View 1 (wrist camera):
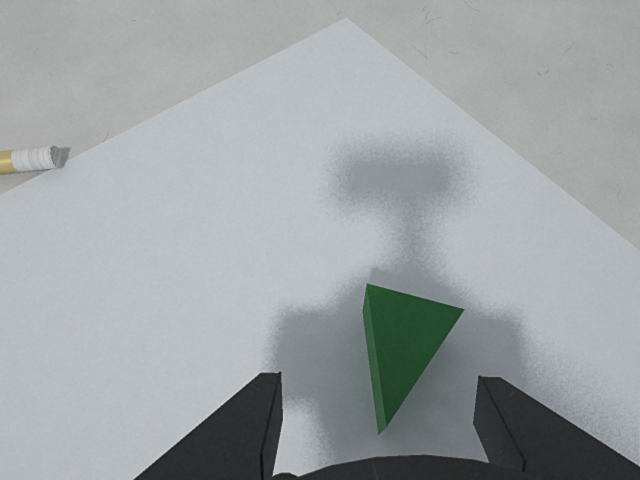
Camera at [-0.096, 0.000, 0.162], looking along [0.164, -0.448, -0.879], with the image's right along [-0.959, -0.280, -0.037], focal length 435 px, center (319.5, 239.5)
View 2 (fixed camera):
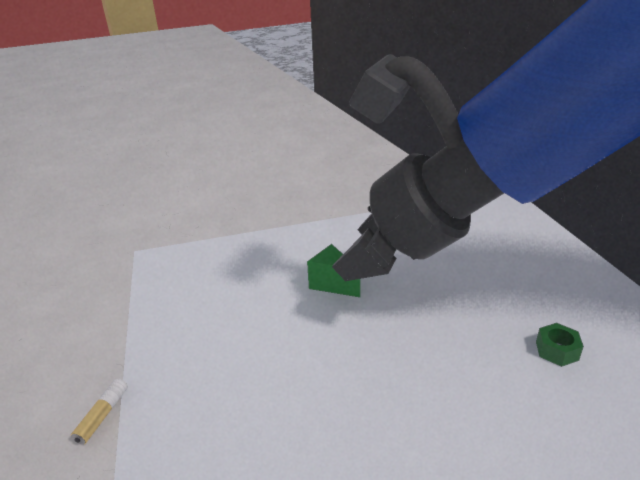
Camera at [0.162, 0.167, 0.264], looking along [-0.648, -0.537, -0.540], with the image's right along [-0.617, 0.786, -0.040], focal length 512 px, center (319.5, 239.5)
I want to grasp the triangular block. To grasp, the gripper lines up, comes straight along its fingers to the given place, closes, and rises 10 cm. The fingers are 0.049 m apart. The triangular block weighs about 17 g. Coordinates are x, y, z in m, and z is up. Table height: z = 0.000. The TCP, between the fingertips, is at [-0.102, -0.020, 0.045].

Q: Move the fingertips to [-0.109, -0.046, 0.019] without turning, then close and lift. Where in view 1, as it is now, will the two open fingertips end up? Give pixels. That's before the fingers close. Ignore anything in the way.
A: [338, 335] and [487, 337]

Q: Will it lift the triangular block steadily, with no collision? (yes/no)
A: yes
